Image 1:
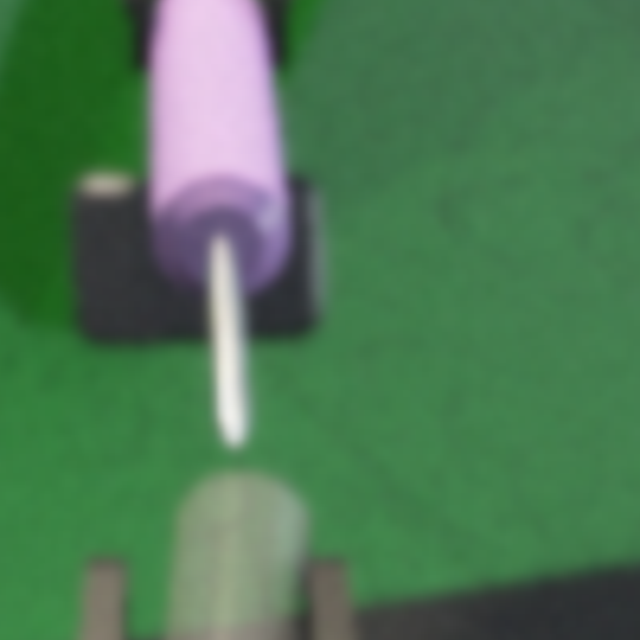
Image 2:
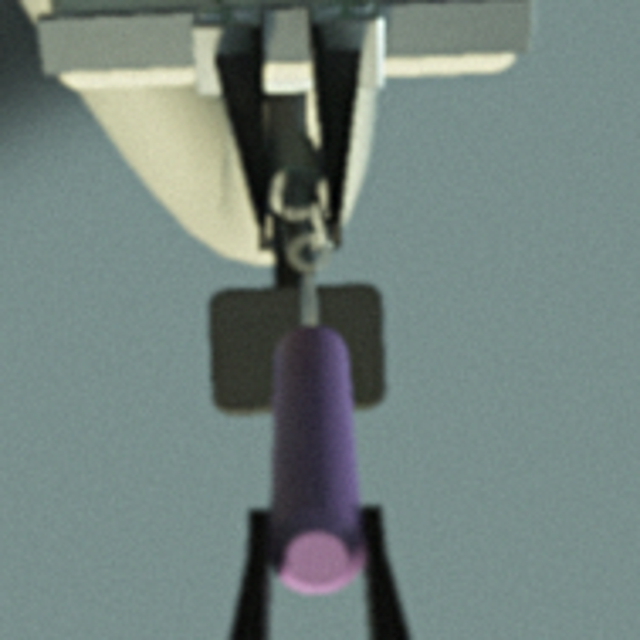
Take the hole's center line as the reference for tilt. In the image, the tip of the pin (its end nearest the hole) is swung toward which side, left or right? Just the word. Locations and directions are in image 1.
right
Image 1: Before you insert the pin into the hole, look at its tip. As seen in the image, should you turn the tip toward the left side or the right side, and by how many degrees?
The left side, 3.4 degrees
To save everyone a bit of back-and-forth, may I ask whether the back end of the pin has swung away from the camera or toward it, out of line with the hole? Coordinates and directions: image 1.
Away
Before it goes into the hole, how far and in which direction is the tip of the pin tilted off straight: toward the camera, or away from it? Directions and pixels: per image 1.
8.3° toward the camera
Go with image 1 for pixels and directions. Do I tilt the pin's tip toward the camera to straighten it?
No.
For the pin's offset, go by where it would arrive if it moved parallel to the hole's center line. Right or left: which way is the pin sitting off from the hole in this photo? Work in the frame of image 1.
left
